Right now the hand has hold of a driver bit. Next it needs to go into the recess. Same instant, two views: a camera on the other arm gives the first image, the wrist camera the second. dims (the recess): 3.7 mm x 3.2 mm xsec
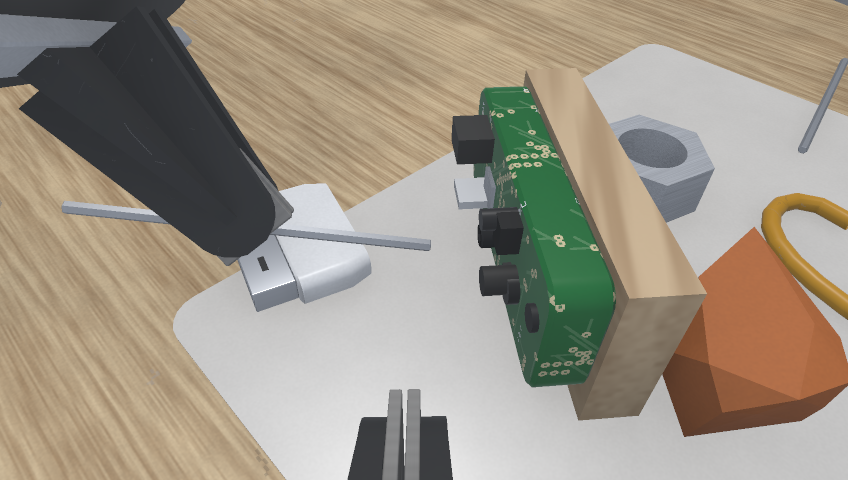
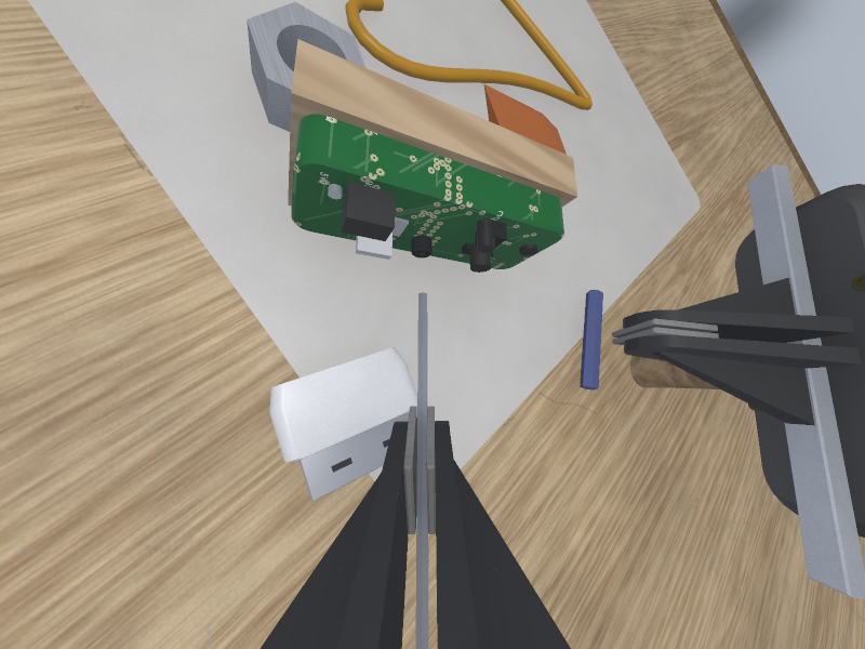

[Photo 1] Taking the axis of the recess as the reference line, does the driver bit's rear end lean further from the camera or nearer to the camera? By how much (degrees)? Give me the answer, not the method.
nearer, 4°
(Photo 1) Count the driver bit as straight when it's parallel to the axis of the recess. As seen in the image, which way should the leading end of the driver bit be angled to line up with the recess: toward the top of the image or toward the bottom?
top
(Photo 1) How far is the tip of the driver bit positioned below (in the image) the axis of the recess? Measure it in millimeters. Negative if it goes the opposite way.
2
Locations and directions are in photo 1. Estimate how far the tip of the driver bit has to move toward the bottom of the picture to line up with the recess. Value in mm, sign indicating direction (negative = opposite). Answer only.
-2
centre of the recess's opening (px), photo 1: (479, 235)
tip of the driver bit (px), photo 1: (430, 245)
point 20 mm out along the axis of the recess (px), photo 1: (399, 240)
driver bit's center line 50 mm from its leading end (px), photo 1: (221, 223)
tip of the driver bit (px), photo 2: (422, 294)
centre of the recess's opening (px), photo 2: (421, 254)
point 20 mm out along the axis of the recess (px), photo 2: (420, 317)
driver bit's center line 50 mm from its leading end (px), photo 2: (422, 476)
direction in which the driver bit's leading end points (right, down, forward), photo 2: [-0.01, -0.92, 0.38]
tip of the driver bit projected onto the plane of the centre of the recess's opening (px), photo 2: (423, 256)
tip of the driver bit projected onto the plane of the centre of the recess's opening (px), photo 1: (479, 242)
